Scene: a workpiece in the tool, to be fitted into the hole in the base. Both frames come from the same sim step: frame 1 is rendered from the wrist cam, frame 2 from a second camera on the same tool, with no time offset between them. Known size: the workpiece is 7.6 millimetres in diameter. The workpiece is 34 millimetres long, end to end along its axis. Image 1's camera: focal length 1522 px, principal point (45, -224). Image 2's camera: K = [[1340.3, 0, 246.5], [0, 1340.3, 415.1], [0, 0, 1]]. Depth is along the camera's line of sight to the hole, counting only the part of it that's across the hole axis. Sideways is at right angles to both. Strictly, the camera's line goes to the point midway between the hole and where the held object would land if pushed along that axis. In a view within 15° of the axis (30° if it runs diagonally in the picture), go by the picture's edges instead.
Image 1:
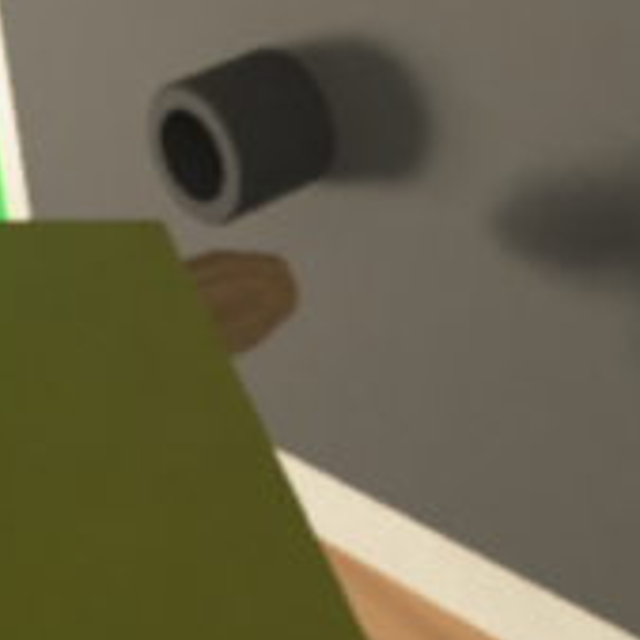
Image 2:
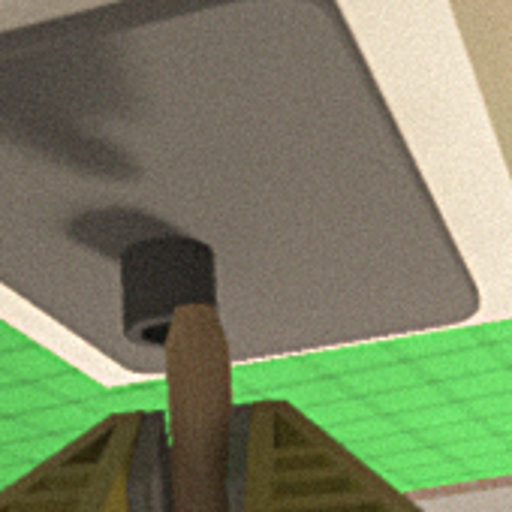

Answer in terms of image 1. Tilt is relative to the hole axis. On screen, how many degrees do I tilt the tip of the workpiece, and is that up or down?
7°, up

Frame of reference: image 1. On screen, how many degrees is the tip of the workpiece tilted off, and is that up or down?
7°, down

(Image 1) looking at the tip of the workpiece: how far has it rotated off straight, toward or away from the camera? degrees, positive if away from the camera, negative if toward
-6°

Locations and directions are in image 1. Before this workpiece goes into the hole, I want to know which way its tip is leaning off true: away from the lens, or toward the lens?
Toward the lens

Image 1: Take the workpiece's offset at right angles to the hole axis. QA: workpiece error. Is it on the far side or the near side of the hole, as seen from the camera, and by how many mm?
Near side, 5.9 mm

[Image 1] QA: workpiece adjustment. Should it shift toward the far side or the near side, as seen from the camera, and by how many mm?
Far side, 5.9 mm
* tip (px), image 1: (280, 284)
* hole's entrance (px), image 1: (191, 155)
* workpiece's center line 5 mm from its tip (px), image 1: (225, 302)
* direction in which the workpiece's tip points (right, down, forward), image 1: [0.89, -0.13, 0.43]
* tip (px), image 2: (195, 308)
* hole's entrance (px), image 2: (171, 333)
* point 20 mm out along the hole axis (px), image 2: (178, 487)
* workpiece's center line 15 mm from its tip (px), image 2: (202, 436)
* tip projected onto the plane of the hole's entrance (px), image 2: (194, 294)
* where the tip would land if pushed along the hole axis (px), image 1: (296, 275)

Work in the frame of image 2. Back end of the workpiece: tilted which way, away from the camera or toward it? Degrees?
Away from the camera, 9°

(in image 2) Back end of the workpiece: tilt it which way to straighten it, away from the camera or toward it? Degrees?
Toward the camera, 9°
